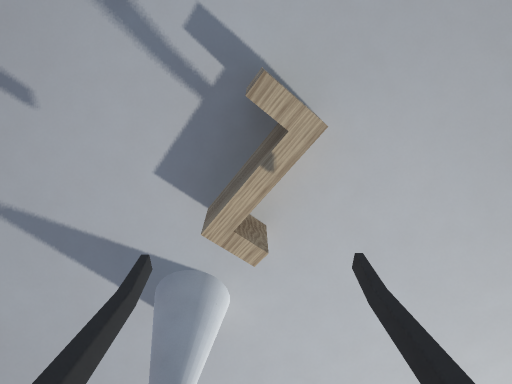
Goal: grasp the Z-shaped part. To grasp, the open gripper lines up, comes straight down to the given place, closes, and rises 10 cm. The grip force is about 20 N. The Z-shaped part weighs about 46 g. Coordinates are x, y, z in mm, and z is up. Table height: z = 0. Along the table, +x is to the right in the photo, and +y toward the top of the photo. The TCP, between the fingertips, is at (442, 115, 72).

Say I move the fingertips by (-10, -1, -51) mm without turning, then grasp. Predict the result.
It's held firmly, and lifts cleanly.

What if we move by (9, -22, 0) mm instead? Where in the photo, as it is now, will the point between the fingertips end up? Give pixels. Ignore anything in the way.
(270, 294)

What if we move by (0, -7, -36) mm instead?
(252, 230)
